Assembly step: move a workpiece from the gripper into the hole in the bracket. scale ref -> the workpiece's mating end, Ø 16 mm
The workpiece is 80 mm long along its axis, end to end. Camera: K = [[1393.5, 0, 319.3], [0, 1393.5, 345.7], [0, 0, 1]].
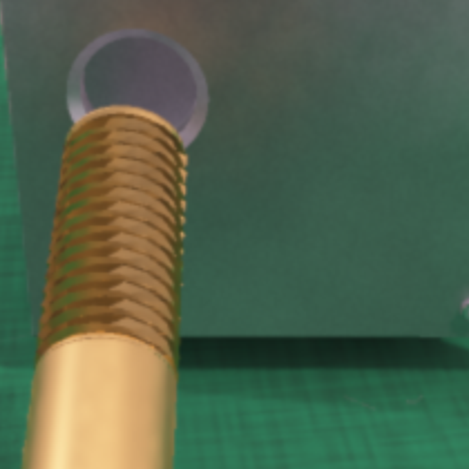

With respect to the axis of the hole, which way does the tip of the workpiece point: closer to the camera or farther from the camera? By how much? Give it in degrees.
16° closer

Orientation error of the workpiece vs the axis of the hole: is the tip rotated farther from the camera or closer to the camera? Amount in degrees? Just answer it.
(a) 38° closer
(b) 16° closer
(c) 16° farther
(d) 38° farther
b

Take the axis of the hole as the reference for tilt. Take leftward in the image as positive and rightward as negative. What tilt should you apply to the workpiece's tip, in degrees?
-5°

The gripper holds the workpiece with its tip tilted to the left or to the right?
The tip is tilted to the left.
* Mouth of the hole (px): (137, 97)
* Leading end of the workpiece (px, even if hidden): (125, 151)
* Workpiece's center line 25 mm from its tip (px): (113, 292)
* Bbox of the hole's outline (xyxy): [78, 41, 195, 151]
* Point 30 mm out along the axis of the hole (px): (117, 188)
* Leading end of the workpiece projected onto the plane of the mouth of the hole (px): (137, 97)
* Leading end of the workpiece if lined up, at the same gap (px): (125, 151)
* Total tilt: 17°
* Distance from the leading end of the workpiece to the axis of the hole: 0.0 mm
